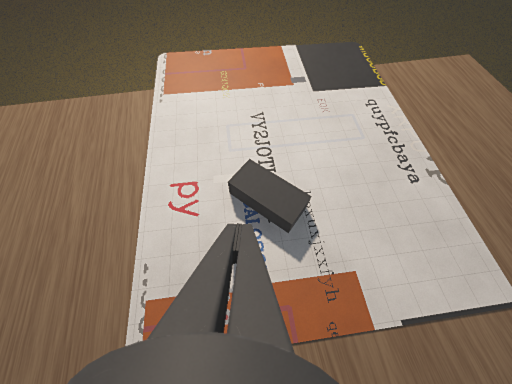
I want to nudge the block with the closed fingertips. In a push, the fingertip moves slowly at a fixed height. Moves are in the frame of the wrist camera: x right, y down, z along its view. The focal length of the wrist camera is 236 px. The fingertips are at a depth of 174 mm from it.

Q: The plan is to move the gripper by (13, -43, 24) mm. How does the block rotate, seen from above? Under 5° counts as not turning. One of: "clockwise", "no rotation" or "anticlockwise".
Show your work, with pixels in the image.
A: The push goes from (239, 229) to (256, 173).
In the image, it goes mostly up.
The center of mass is at (268, 194).
The push's line passes left of the center of mass.
Pushing up, left of the center of mass, turns it clockwise.
Answer: clockwise

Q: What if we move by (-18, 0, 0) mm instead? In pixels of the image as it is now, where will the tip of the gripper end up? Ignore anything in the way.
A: (215, 229)

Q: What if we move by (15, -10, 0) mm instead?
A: (259, 215)

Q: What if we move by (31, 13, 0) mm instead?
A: (280, 247)
